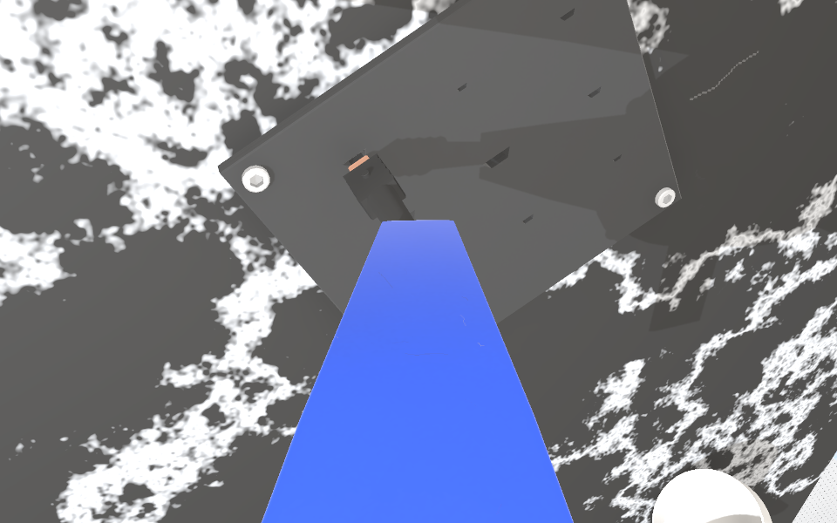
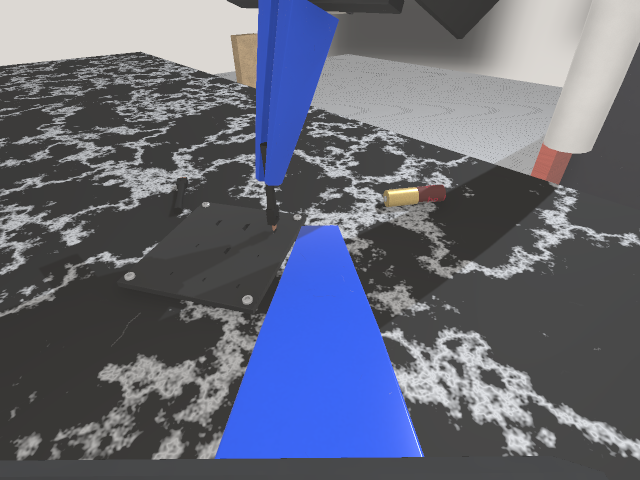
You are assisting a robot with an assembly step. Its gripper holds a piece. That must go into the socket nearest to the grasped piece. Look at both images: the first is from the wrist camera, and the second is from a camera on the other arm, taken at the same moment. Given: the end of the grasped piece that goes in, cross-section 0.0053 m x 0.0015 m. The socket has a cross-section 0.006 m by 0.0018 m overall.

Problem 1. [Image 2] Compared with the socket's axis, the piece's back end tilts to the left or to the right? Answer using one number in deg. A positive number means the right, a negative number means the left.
0
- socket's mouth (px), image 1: x=356, y=159
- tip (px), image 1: x=358, y=163
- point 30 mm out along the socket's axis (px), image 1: x=399, y=221
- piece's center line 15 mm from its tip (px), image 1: x=378, y=192
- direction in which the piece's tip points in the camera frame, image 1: [-0.35, -0.53, 0.77]
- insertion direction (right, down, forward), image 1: [-0.35, -0.53, 0.77]
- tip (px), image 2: x=274, y=229
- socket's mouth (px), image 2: x=274, y=231
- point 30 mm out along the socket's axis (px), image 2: x=270, y=194
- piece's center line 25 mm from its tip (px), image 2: x=271, y=199
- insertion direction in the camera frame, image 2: [0.01, 0.81, 0.59]
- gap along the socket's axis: 1.7 mm
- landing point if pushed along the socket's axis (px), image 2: x=274, y=231
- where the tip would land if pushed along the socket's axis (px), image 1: x=356, y=160

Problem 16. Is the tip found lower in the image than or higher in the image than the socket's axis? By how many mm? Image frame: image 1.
lower, 0.1 mm
